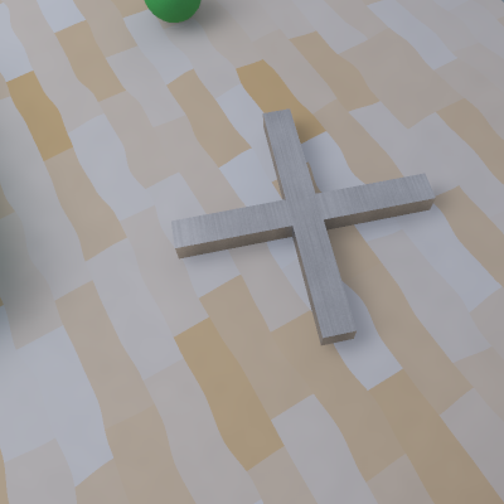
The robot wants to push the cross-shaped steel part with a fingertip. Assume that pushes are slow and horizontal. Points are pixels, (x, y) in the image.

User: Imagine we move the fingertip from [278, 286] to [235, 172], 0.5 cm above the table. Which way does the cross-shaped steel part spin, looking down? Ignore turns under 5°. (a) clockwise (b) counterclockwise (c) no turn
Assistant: a
